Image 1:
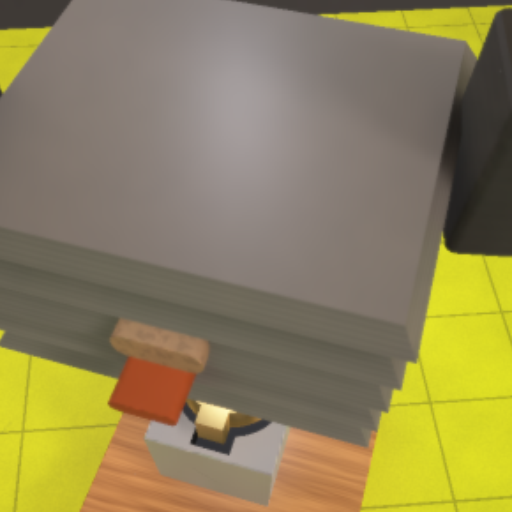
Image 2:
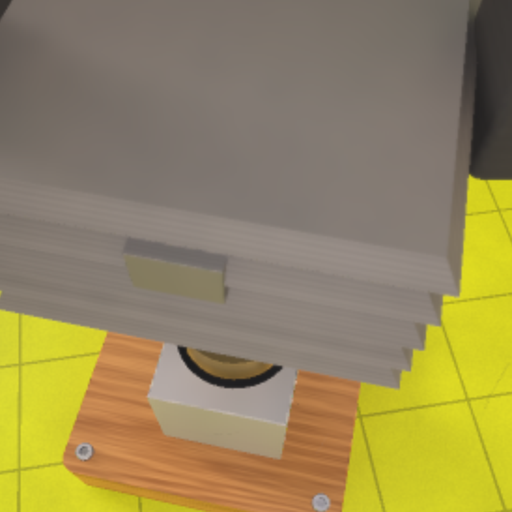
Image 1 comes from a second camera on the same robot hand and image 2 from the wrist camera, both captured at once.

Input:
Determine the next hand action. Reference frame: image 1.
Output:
It's lined up and straight, so guide it straight in.

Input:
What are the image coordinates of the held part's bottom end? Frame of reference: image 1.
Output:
(232, 383)

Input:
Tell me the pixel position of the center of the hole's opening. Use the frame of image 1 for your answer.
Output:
(232, 384)

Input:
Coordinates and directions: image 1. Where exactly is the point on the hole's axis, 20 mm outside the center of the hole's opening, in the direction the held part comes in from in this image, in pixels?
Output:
(230, 339)

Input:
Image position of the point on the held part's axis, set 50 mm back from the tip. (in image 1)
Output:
(223, 232)

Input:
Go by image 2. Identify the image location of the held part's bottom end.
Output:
(236, 332)

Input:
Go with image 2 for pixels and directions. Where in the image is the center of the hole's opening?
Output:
(235, 332)

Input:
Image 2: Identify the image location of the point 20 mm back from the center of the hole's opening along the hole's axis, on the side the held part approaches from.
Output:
(233, 284)

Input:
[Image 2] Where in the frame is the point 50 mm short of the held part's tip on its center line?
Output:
(229, 172)

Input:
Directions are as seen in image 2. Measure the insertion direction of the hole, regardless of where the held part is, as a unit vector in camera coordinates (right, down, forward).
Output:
[0.00, 0.41, 0.91]

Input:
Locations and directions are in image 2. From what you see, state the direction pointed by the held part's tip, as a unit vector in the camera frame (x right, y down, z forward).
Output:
[-0.01, 0.41, 0.91]

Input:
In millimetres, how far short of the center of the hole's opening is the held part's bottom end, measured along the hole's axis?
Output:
0 mm

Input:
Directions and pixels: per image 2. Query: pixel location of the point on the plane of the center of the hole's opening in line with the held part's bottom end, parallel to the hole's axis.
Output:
(236, 333)

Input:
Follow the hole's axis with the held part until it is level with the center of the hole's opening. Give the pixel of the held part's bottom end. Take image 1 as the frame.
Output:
(232, 383)
